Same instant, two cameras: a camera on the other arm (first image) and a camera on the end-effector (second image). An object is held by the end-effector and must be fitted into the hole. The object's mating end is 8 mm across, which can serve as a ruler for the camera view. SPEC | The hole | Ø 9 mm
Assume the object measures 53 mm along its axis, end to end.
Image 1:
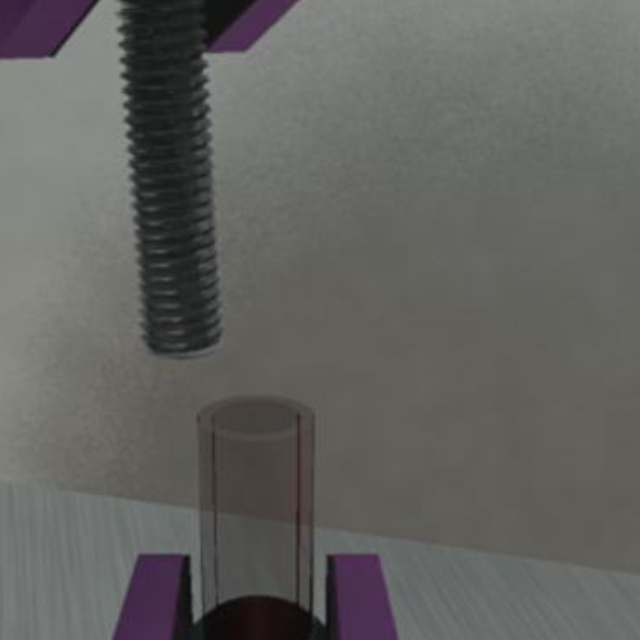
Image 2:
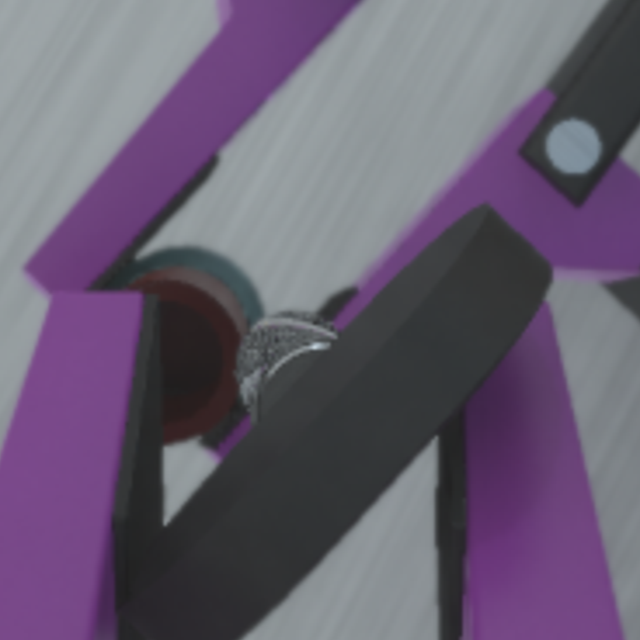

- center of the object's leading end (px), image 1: (183, 345)
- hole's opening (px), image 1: (256, 416)
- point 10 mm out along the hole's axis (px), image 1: (255, 324)
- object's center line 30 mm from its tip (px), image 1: (160, 17)
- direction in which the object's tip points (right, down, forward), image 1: [0.03, 0.94, 0.34]
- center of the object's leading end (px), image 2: (292, 366)
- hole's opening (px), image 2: (162, 362)
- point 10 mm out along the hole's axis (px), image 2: (155, 373)
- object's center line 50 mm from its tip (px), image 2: (347, 448)
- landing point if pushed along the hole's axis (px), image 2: (291, 355)
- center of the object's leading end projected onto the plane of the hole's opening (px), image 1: (186, 444)

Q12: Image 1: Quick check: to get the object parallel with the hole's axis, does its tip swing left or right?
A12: left

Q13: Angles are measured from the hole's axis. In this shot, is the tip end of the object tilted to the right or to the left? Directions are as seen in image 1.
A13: It's tilted to the right.

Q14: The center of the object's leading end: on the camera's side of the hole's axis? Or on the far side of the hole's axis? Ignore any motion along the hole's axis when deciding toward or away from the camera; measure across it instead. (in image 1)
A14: camera's side

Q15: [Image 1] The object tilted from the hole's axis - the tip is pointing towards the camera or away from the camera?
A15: away

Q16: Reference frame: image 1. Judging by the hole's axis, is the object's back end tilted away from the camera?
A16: no

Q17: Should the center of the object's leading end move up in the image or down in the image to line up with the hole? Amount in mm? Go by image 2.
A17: down, 0.5 mm

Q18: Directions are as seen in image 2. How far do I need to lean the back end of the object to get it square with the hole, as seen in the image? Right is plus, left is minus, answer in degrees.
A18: -3°
